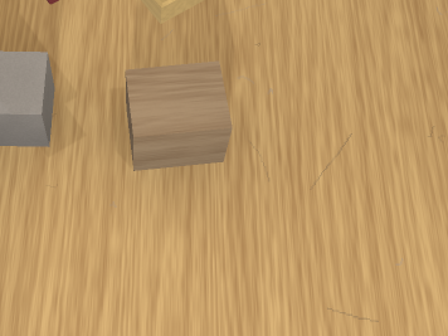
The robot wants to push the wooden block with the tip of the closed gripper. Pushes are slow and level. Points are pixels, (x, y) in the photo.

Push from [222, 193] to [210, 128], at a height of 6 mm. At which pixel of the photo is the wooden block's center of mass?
[175, 117]

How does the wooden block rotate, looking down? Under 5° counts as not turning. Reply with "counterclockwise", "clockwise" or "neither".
counterclockwise
